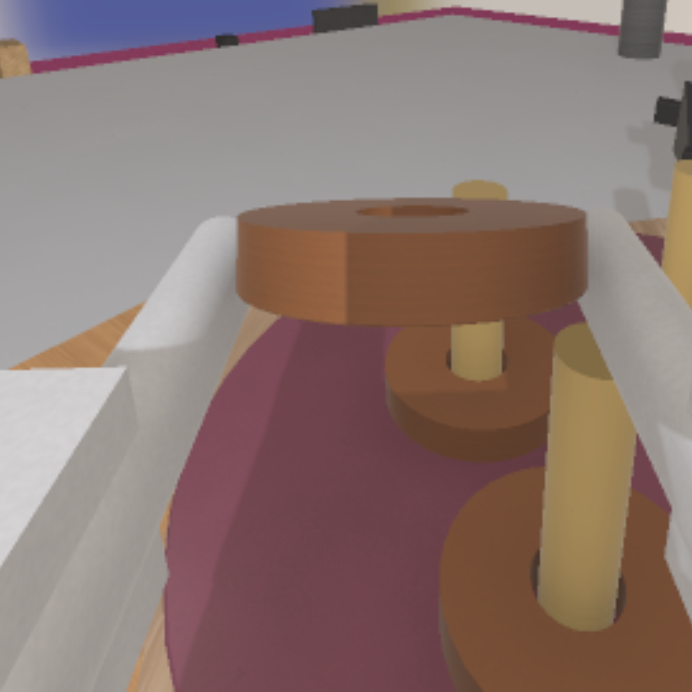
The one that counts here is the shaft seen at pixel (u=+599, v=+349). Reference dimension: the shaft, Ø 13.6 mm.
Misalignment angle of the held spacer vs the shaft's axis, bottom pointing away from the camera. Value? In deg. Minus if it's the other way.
-20
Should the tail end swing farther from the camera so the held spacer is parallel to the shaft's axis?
no
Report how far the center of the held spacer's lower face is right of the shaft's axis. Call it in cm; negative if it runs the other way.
-2.77
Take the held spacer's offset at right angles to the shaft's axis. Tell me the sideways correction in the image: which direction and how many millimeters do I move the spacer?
Right, 27.7 mm
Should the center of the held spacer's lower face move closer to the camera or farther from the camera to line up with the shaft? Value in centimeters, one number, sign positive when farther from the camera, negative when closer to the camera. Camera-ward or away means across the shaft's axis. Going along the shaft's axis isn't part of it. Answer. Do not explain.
0.45
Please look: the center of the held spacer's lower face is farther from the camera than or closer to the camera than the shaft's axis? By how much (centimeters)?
0.45 cm closer
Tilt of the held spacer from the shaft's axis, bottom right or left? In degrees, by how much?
3 deg right
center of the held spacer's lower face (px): [413, 279]
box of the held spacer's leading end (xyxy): [236, 252, 587, 327]
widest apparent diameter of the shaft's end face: 94 px
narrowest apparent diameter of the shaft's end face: 55 px
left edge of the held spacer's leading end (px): [252, 276]
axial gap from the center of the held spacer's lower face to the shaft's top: 1.27 cm
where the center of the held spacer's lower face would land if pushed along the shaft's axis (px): [414, 352]
